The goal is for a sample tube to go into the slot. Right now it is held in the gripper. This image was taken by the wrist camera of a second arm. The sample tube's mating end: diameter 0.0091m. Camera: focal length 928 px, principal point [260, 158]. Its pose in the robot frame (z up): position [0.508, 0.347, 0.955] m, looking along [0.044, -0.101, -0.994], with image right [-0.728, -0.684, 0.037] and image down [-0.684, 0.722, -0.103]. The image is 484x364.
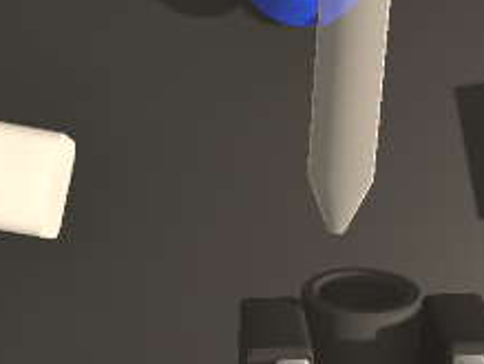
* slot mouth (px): [361, 289]
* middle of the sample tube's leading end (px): [336, 230]
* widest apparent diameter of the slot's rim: 85 px
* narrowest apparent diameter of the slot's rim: 33 px
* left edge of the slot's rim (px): [319, 287]
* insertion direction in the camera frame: [-0.01, 0.97, 0.26]
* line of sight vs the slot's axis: 67°
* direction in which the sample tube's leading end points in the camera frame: [-0.05, 0.94, 0.34]
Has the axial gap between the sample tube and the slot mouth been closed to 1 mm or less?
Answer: no
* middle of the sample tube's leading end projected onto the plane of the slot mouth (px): [334, 288]
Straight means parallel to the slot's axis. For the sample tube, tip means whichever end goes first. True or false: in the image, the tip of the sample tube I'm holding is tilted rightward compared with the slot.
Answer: False
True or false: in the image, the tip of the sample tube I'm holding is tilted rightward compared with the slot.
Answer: False
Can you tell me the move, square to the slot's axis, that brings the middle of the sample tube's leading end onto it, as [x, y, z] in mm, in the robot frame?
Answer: [-2.9, -2.5, 0.4]
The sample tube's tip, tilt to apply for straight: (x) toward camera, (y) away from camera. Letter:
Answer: x
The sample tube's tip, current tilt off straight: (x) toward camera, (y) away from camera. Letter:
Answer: y
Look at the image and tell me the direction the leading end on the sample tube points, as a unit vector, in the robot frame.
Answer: [-0.59, 0.68, -0.44]
